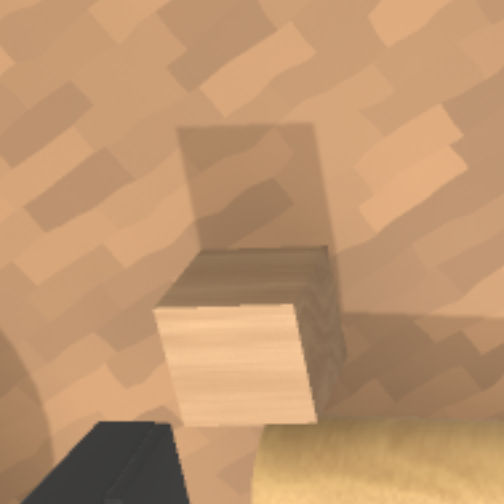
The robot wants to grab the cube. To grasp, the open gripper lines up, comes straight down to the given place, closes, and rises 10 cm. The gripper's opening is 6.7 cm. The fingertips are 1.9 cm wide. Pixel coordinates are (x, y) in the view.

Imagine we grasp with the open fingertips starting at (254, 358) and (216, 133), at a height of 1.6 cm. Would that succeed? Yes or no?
No
